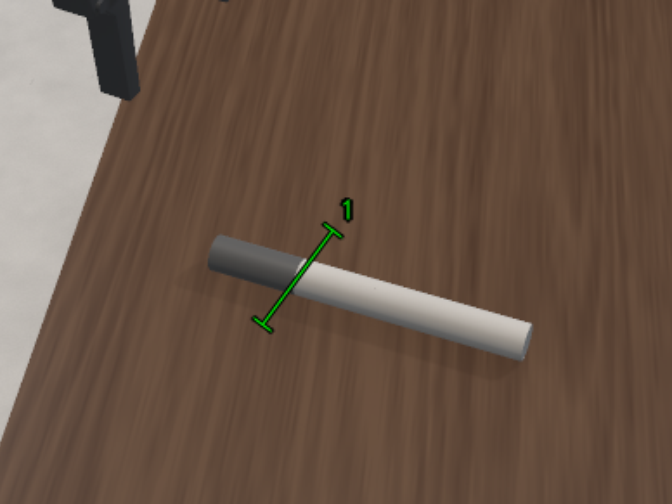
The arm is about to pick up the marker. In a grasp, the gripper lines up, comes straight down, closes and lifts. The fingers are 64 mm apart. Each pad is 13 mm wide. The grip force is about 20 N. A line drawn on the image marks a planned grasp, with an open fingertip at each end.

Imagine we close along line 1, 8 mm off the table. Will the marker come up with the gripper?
Yes.
